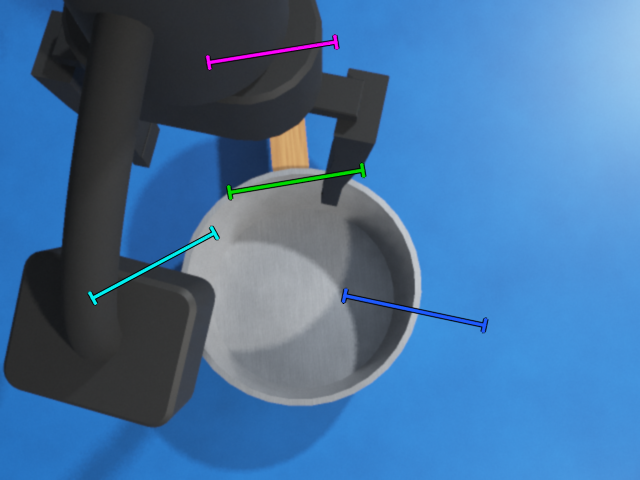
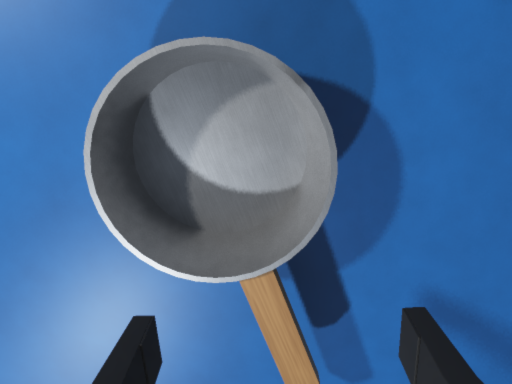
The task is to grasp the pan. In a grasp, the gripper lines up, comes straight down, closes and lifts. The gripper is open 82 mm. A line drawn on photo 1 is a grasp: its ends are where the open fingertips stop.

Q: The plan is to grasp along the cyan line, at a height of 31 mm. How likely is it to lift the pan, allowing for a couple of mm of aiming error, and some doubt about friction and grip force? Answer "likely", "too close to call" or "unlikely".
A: unlikely
